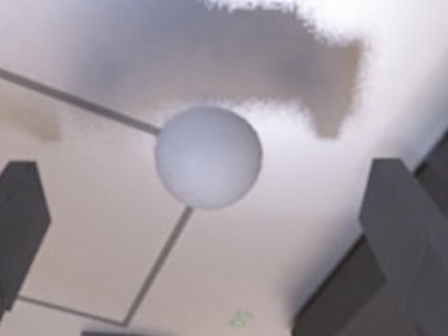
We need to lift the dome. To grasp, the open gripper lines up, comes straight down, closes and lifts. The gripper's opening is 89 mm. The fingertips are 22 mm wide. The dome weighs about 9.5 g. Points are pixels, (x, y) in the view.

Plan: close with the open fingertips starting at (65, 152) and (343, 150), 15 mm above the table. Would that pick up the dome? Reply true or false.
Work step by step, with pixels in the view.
Way in: clear.
The fingers overlap it by 5 mm from their tips.
They meet a corner or a slope.
That's too steep for friction to hold.
Answer: false
